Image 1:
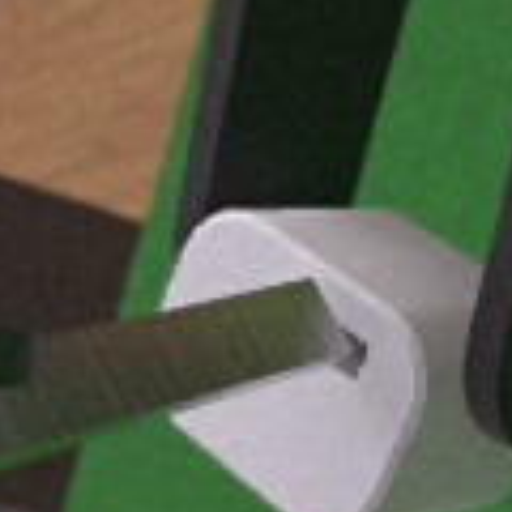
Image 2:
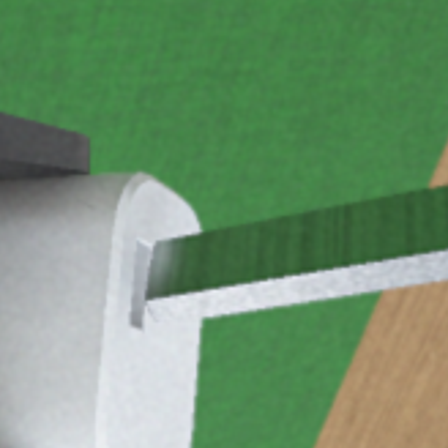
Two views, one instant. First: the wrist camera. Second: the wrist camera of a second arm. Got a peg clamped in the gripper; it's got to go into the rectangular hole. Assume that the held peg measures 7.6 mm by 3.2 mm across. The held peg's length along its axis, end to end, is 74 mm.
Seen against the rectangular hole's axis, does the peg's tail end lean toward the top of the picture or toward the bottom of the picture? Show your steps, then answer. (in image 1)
Tip at (321, 321)
30 mm back along its center line: (127, 373)
If it were straight, that would be at (78, 340)
The difference has a component of 36.6 px toward the bottom of the picture
At about 12.79 px/mm, that's 36.6 / 12.79 = 2.9 mm
Its tail end leans asin(2.9 / 30) = 6° that way, so its tip points toward the top of the picture
So: Down
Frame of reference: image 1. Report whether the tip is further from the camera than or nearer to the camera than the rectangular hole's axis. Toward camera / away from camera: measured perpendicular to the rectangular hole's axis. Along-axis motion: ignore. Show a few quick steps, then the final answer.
Image 1: tip at (321, 321), rectangular hole at (328, 341)
Image 2: tip at (153, 282), rectangular hole at (141, 285)
Let g be the gap along the axis, d the offset away from image 1's camera, and s the offset downward in image 1
s ≈ -1.8 mm
In image 1 it looks 0.4 mm out along the axis: 0.63 g + 0.78 d + 0.01 s = 0.4
In image 2 it looks 1.1 mm out along the axis: 0.92 g + 0.16 d + 0.35 s = 1.1
Solving: g = 2.1 mm, d = -1.1 mm
So: Nearer
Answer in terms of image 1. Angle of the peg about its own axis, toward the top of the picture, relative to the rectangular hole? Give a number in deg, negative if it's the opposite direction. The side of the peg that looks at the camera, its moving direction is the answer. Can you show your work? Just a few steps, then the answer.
Across its tip, its midline runs from (300, 285) to (342, 358)
Matched to the rectangular hole, that would run from (287, 301) to (356, 342)
So it's rolled about 31° toward the bottom of the picture
So: -31
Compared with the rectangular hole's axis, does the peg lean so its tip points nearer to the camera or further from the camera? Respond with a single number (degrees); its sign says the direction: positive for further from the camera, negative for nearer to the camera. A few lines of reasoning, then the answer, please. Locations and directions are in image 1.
If it were straight, the peg would be seen about 39° from end-on
It's seen about 30° from end-on
Its tail end leans 39 - 30 = 9° nearer to the camera, so its tip points further from the camera
So: 9
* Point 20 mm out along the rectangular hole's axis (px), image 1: (175, 355)
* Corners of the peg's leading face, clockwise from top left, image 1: (287, 293), (314, 276), (356, 350), (329, 367)
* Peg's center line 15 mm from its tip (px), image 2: (317, 254)
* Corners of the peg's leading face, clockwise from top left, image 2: (152, 241), (164, 265), (154, 325), (141, 302)
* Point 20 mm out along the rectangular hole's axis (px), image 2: (360, 289)
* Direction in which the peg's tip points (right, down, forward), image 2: [-0.86, 0.17, 0.49]
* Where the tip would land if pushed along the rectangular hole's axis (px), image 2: (132, 282)
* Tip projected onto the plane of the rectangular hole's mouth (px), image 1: (336, 320)
